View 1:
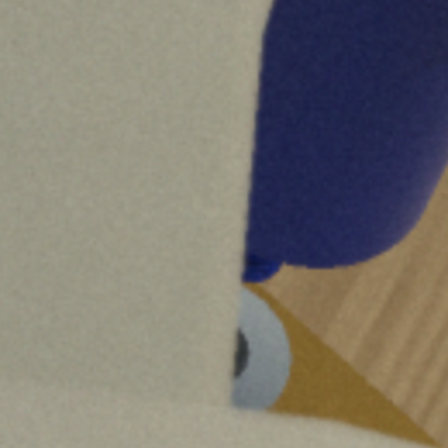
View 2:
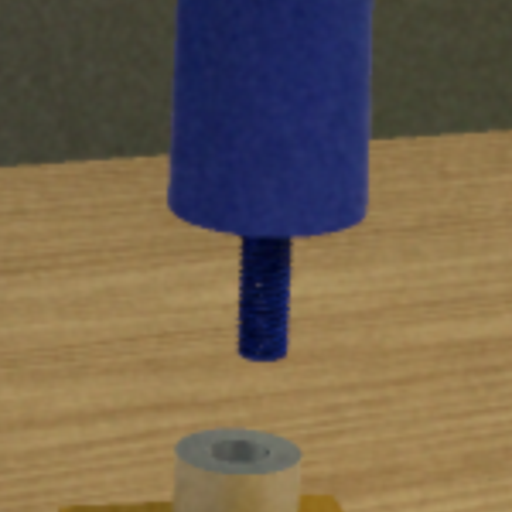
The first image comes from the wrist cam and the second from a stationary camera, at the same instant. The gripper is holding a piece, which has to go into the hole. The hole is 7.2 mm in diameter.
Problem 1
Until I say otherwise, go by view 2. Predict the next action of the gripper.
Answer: Tilt the piece's top 3° away from the camera, pivoting on its lower end. Shift the piece 2 mm left and 2 mm toward the camera. Then push it straight in.
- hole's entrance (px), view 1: (208, 348)
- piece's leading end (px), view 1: (248, 253)
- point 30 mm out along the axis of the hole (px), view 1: (291, 154)
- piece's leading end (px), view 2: (262, 353)
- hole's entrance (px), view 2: (238, 451)
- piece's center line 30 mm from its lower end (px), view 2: (271, 94)
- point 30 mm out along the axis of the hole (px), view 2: (251, 197)
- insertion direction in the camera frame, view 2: [-0.06, 0.91, 0.41]
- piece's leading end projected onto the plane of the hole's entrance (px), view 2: (256, 447)
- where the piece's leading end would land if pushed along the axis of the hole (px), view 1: (218, 323)
